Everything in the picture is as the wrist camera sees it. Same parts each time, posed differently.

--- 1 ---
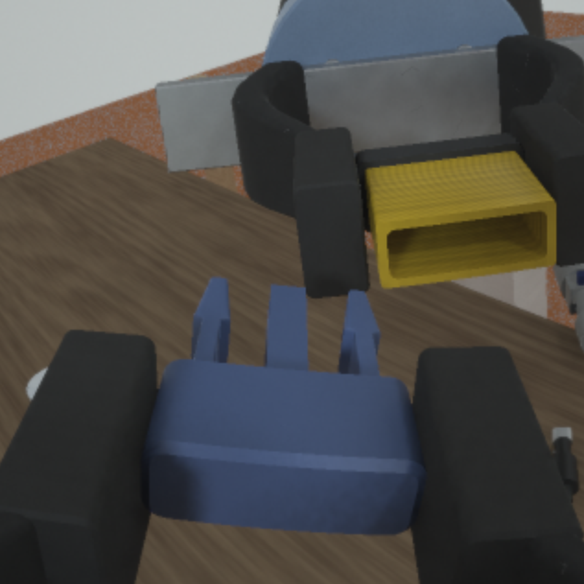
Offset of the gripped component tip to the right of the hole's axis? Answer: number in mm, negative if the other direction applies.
-28.4
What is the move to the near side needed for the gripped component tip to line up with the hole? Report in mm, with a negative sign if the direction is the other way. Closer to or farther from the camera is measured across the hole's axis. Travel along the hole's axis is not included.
0.2
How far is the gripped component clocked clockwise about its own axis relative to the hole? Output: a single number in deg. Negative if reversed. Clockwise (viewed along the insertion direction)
13
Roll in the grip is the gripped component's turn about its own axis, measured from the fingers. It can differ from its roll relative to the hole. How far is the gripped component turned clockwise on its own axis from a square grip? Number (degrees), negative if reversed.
4
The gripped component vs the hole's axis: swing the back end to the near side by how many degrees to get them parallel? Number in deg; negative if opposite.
0
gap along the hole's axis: 8.5 mm

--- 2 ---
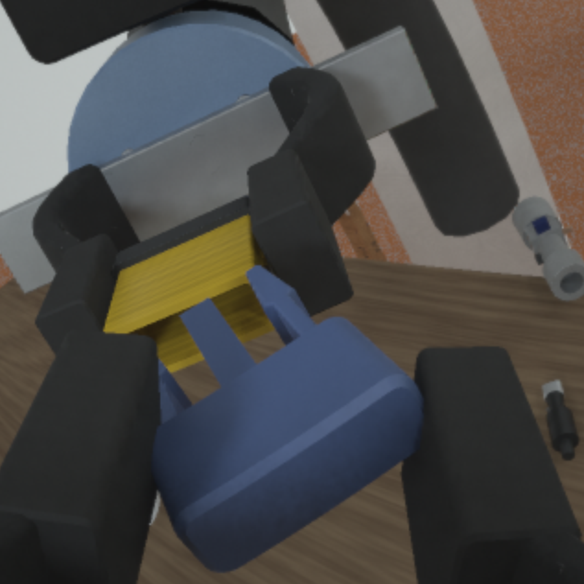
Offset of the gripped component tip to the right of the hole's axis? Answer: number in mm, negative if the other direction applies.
2.3
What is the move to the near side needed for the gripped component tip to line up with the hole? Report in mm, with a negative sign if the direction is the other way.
-8.3
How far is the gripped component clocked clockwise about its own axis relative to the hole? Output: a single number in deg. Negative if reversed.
-2
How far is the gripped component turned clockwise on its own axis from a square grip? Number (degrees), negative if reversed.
-30
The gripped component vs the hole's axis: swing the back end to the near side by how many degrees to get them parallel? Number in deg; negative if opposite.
-6
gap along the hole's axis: 12.3 mm

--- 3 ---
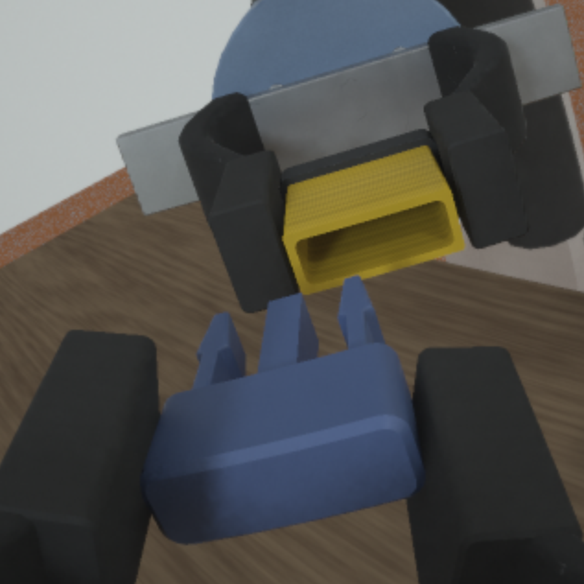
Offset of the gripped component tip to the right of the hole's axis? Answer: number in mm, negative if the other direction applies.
-13.1
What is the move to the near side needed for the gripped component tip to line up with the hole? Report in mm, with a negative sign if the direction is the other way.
4.2
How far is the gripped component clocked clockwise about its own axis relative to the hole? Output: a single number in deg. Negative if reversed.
-1
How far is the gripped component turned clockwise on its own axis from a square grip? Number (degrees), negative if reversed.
-20
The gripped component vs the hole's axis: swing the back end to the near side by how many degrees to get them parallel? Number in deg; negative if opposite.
-3
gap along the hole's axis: 16.0 mm

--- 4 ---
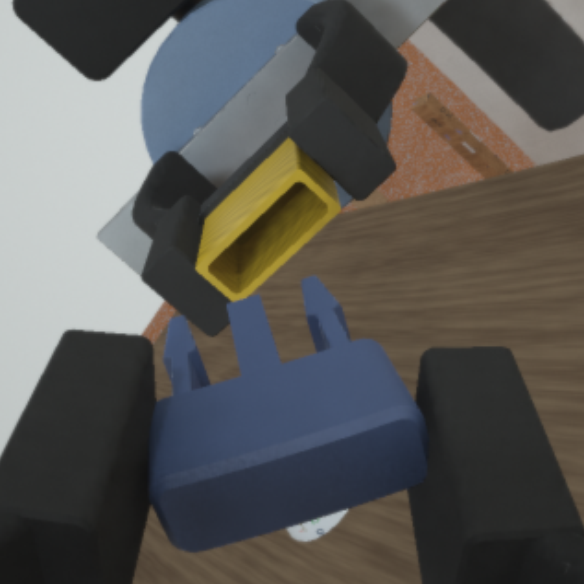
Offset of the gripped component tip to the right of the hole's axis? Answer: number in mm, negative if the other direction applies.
-2.5
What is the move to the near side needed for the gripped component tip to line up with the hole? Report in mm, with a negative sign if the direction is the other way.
-1.6
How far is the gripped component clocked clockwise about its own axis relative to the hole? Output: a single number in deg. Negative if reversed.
30
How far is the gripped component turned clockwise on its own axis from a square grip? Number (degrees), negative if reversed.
-17
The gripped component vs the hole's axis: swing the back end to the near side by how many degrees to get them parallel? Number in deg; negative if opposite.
-4
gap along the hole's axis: 34.0 mm

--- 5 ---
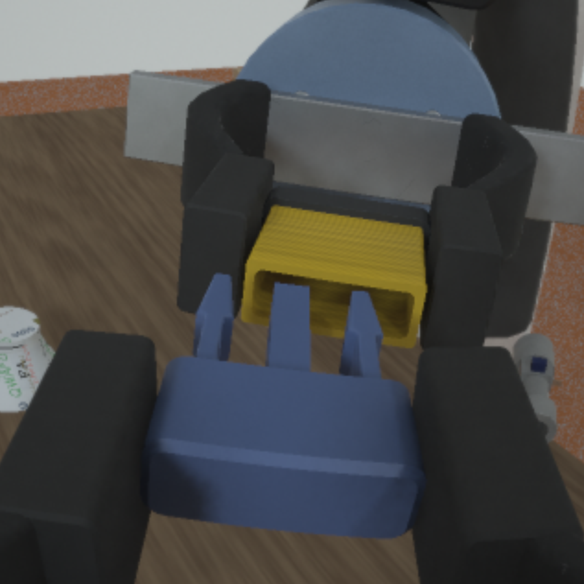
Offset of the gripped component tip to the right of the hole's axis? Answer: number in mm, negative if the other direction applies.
-6.2
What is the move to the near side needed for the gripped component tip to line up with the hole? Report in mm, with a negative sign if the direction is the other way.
-2.9
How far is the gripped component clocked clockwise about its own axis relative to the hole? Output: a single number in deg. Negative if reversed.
1
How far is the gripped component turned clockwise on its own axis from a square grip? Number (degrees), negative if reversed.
5
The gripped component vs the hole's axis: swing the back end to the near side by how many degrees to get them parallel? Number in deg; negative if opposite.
0
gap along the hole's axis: 9.1 mm

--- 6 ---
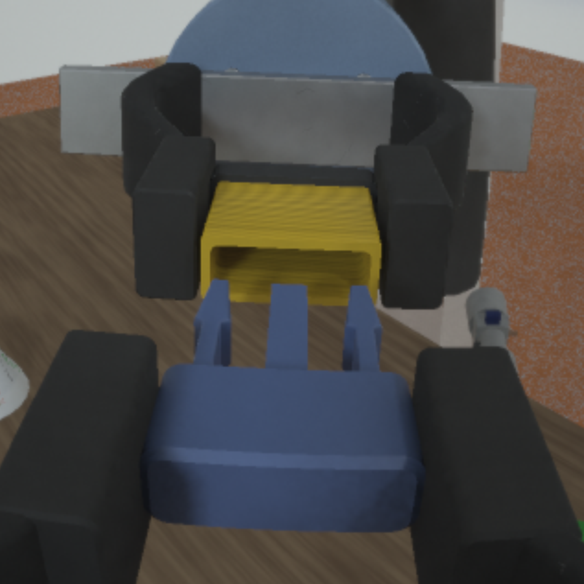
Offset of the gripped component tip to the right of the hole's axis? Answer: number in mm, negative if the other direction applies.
0.0
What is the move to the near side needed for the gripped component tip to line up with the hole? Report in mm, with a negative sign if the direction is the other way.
0.0
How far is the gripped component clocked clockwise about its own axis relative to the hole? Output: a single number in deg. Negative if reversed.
0
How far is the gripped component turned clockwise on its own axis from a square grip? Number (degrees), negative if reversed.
0
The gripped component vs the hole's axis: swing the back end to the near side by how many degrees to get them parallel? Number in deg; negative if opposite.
0
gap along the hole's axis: 11.0 mm

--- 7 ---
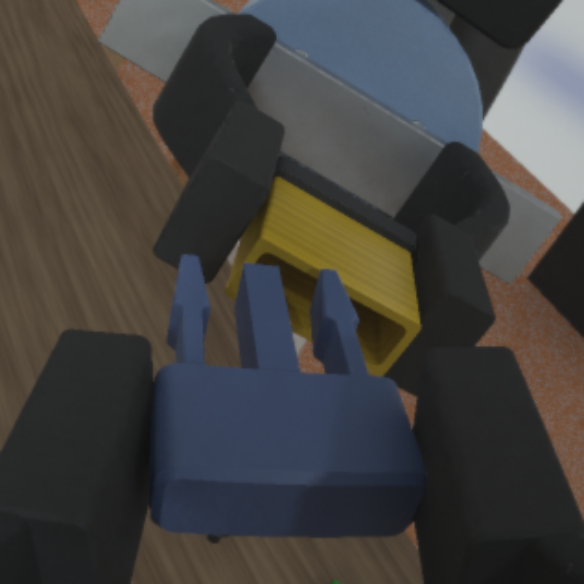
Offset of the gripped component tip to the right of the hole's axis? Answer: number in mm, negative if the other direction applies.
-10.2
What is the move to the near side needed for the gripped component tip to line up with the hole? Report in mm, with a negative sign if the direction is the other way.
-4.6
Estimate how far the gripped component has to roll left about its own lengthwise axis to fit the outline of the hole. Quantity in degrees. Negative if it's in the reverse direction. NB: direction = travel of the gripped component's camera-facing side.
-19
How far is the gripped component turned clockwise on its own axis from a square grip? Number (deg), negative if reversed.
10
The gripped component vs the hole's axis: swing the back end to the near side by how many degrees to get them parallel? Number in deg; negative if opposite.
6
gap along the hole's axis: 3.3 mm

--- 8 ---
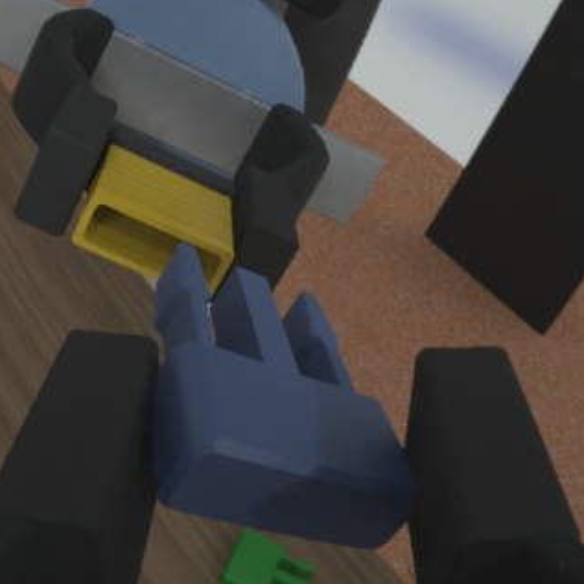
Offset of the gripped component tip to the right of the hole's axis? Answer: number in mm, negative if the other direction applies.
13.8
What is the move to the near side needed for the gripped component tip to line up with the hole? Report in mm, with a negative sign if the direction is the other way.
-10.5
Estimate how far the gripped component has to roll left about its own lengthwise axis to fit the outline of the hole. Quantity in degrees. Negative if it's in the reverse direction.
2
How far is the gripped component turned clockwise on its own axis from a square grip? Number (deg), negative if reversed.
29
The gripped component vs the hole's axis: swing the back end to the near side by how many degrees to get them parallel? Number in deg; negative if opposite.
3
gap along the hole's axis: 30.8 mm
